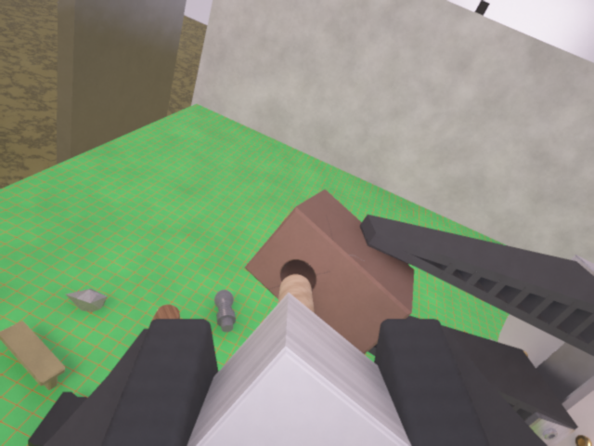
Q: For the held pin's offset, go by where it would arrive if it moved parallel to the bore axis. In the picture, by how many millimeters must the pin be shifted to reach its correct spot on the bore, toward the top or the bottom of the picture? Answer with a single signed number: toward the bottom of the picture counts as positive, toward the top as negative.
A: -1.6 mm
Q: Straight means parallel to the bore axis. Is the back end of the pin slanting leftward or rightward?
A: It slants rightward.
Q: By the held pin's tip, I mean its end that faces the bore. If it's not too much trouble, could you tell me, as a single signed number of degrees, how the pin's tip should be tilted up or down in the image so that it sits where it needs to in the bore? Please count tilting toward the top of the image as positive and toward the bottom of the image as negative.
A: +5°
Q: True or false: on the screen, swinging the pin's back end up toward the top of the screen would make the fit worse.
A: True
